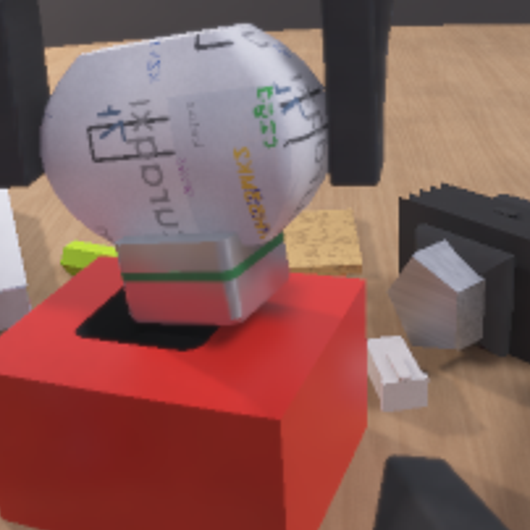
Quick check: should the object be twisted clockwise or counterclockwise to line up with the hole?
counterclockwise
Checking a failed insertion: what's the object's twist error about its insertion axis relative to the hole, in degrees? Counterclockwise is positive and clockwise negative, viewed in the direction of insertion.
-5°
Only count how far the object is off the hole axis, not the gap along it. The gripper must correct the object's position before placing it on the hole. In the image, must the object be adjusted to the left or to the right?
To the left
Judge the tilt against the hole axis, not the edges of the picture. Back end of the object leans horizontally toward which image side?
Left
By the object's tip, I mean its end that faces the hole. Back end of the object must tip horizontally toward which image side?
Right
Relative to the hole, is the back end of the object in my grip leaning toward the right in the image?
No
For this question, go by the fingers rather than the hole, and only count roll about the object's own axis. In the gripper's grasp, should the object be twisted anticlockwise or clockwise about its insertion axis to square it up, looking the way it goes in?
Anticlockwise
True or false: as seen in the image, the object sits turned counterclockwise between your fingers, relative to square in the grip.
False
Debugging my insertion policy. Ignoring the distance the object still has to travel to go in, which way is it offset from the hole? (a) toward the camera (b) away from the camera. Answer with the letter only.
a
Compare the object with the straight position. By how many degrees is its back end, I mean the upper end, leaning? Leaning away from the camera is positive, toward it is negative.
+7°
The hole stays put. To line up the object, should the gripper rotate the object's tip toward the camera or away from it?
Rotate the tip 7° away from the camera.
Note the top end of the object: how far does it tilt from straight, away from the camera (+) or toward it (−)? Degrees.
7°
